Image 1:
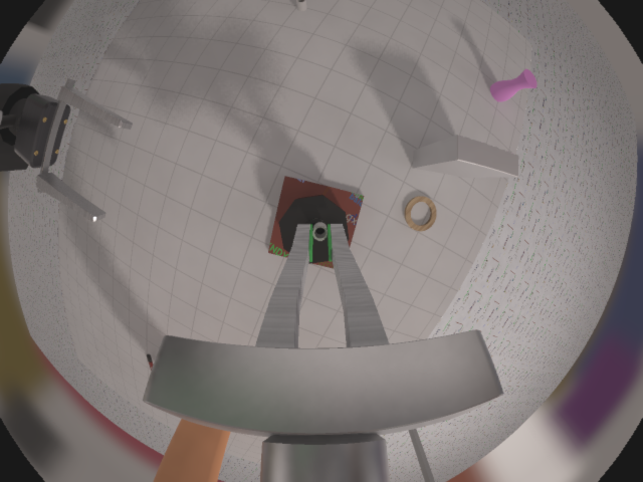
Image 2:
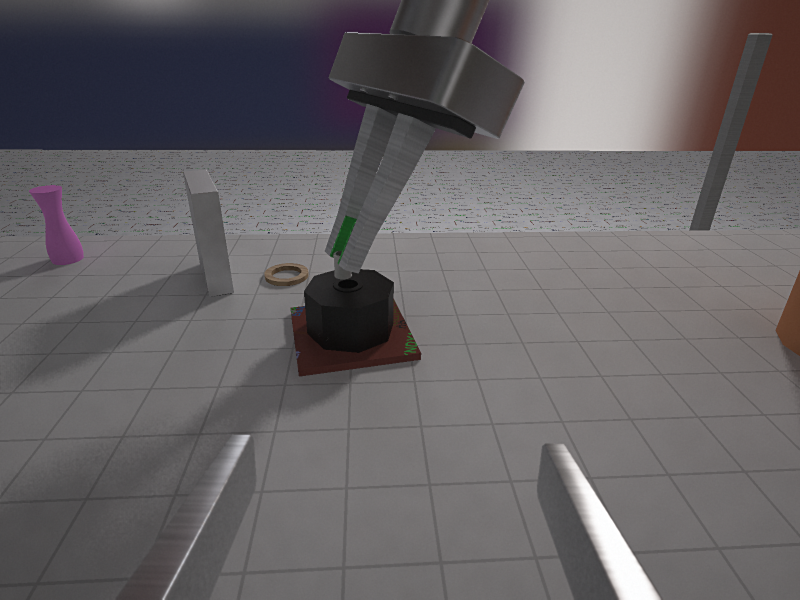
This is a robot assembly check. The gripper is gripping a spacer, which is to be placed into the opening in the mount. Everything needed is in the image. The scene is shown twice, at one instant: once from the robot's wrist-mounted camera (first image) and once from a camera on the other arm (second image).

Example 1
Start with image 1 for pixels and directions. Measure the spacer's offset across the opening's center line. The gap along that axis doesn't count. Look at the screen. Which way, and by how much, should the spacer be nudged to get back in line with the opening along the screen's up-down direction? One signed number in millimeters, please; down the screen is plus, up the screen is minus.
+1.8 mm
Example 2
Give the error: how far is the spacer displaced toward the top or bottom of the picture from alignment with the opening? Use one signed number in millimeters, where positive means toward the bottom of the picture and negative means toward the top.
-1.8 mm
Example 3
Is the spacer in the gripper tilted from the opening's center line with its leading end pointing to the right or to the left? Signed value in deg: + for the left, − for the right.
0
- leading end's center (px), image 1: [320, 229]
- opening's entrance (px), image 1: [316, 230]
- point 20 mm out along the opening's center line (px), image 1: [315, 235]
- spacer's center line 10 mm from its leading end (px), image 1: [320, 231]
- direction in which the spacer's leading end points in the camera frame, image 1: [-0.01, -0.22, 0.98]
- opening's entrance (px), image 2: [348, 283]
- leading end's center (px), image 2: [343, 275]
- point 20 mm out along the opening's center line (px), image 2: [346, 254]
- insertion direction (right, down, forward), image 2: [-0.02, 0.88, 0.47]
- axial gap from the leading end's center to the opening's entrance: 4.8 mm
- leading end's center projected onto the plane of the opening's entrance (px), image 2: [343, 282]
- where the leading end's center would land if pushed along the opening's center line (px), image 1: [320, 228]
